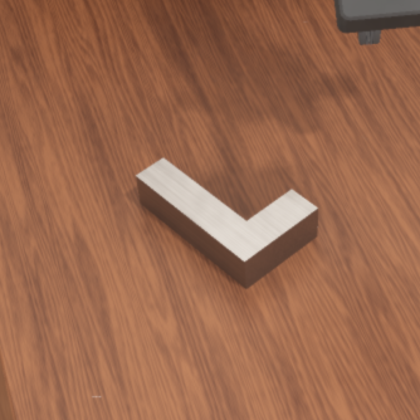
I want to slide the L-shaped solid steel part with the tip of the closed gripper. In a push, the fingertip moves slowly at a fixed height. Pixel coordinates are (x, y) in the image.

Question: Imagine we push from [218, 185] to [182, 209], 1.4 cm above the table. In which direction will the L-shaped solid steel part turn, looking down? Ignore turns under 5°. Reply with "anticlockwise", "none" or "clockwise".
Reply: anticlockwise
